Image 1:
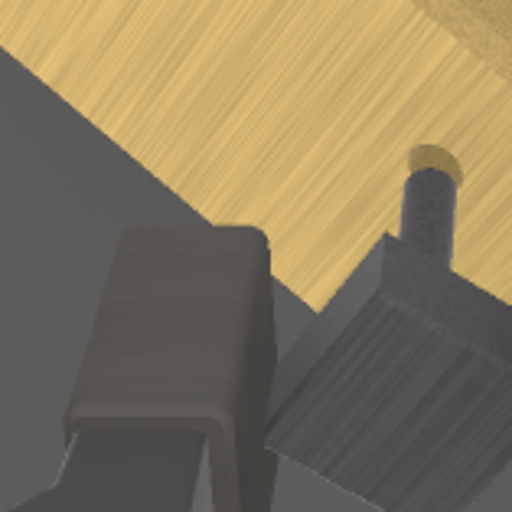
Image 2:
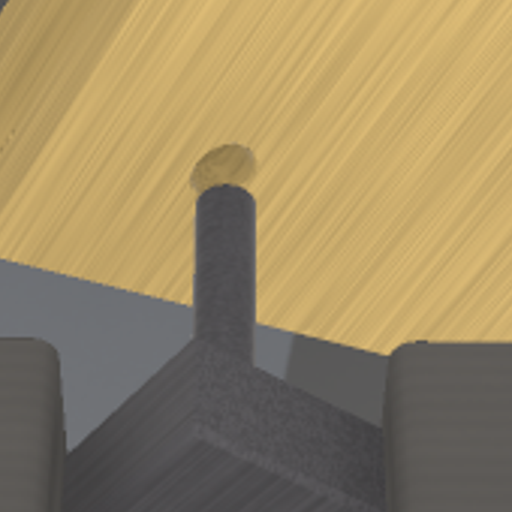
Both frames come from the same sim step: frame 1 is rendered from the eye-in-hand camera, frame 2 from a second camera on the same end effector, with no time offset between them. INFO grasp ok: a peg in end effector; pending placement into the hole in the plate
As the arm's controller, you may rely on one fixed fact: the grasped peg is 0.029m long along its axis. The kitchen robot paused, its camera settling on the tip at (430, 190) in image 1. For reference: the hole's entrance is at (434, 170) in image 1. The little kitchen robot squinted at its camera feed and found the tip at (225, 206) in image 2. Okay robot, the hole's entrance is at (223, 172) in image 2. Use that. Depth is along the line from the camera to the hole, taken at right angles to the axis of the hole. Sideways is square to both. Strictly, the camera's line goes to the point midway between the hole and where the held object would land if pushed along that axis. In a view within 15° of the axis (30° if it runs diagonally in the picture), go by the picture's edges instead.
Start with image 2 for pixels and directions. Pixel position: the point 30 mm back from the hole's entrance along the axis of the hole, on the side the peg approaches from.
(392, 477)

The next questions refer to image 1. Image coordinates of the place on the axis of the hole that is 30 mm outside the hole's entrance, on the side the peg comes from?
(262, 395)

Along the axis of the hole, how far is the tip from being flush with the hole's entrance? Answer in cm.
0.31 cm

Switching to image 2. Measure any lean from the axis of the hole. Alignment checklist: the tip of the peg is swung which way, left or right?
right

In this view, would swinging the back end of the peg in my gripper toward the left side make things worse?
Yes

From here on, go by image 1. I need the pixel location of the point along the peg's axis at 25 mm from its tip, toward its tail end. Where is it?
(413, 386)

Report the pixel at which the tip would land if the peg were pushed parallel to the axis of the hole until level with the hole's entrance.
(445, 170)

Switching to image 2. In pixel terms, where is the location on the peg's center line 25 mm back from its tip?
(222, 488)

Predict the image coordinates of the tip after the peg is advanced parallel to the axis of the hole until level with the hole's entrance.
(210, 178)

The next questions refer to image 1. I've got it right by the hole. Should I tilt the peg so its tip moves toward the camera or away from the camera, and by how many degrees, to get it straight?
Tip toward the camera, 13°

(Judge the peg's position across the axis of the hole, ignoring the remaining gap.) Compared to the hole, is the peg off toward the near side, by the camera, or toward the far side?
Toward the near side, 0.7 mm.

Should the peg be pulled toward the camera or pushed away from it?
pushed
